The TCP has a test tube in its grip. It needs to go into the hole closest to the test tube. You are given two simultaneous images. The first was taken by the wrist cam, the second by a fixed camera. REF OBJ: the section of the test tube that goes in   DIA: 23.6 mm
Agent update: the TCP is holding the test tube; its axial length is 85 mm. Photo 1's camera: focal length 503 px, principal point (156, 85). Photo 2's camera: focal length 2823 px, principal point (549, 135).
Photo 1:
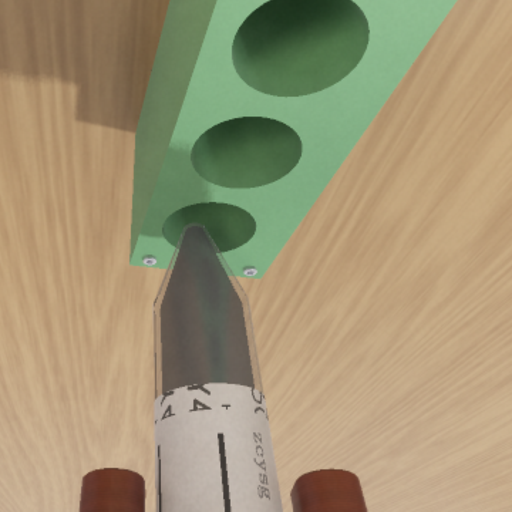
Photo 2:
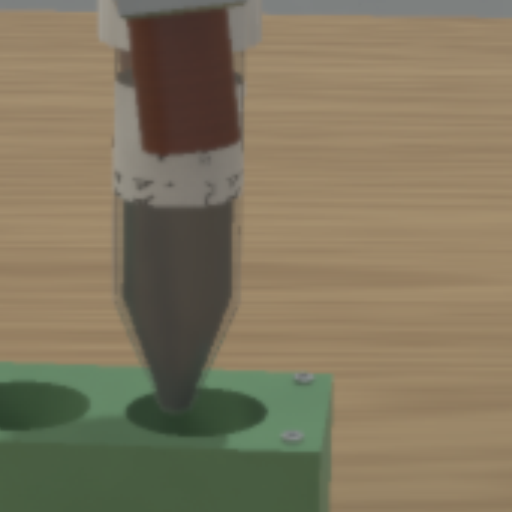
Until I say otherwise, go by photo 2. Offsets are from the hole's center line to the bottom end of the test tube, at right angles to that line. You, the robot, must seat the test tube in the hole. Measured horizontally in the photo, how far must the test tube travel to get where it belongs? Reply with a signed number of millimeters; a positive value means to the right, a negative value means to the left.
+3.9 mm
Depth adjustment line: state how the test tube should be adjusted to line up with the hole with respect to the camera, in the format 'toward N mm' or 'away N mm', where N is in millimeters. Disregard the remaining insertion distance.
away 5.0 mm
